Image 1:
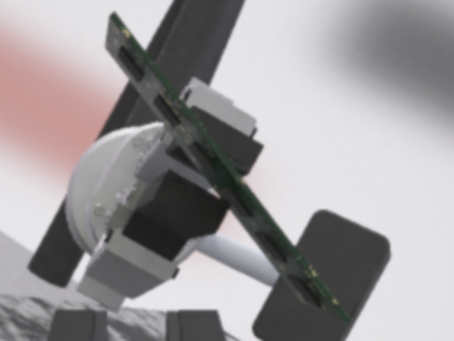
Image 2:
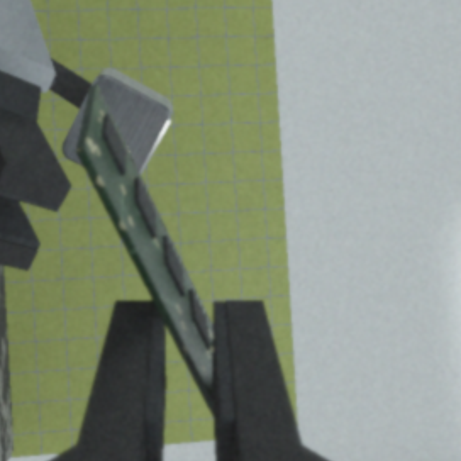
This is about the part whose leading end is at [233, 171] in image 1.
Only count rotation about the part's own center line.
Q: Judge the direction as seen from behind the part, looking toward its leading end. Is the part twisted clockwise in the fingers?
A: no
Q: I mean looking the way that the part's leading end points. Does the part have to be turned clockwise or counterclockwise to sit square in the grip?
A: clockwise
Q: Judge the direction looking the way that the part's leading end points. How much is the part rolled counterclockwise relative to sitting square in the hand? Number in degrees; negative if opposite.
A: +22
